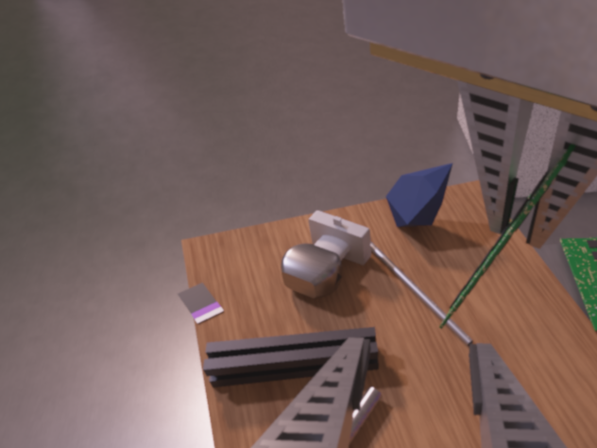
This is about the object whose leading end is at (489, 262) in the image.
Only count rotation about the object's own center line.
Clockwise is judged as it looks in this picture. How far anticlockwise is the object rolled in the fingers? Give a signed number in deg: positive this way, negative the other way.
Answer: -19

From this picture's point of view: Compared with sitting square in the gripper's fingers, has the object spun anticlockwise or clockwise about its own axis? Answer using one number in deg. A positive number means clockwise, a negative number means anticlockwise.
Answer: 19
